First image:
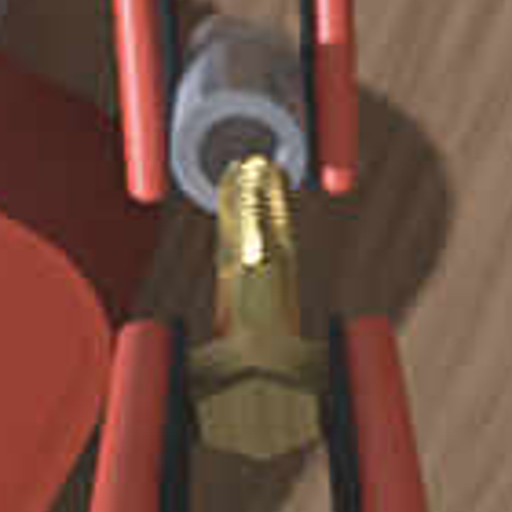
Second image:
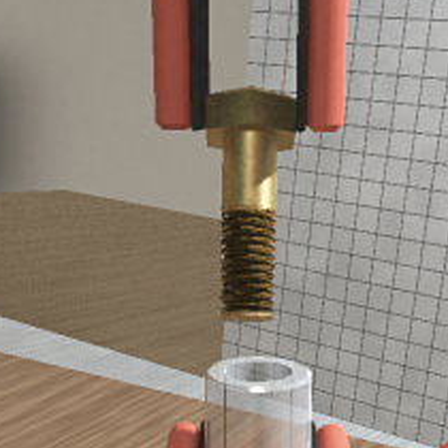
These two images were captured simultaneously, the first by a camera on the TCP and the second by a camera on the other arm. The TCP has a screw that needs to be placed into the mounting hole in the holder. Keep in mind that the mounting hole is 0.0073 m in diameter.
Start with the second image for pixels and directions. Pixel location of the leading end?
[246, 318]
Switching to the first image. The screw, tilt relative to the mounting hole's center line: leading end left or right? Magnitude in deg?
0°
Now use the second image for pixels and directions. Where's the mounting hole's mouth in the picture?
[258, 371]
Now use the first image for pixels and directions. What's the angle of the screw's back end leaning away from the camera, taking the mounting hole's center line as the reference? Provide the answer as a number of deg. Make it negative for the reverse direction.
+21
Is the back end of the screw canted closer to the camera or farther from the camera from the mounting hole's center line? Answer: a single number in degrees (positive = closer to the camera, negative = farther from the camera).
-21
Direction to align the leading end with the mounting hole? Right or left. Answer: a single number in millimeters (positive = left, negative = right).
+1.2
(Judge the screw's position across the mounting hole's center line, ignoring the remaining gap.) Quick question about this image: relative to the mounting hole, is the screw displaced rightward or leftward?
It's displaced rightward.
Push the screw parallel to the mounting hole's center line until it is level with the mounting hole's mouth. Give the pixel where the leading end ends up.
[255, 155]
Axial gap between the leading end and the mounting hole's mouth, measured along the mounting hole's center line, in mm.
5.7 mm
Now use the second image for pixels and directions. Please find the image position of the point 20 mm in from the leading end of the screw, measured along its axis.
[250, 131]
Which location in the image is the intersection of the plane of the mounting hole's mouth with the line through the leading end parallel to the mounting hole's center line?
[246, 370]
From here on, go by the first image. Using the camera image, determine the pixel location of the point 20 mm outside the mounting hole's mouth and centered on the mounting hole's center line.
[240, 263]
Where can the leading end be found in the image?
[256, 182]
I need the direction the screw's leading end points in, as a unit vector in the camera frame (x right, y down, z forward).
[-0.04, -0.72, 0.69]
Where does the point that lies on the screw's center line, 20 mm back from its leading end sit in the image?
[258, 383]
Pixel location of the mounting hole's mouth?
[240, 155]
